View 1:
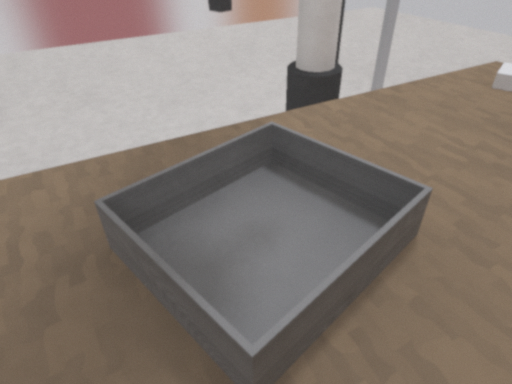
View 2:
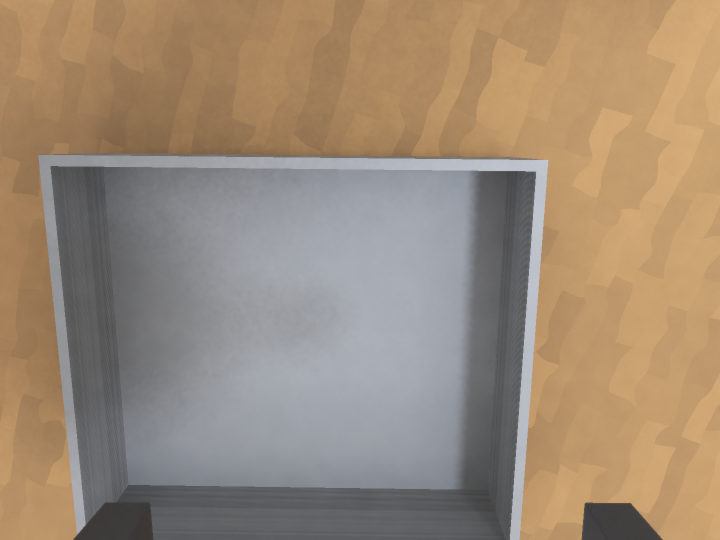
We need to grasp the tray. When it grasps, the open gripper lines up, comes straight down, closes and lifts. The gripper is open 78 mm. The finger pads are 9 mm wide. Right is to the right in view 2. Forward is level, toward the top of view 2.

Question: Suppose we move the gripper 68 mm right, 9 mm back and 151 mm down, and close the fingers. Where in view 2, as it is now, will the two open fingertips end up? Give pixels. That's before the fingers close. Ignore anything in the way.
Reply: (433, 323) and (613, 323)

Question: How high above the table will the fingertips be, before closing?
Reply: 15 mm

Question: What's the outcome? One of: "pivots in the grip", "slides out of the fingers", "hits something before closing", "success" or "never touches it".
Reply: success
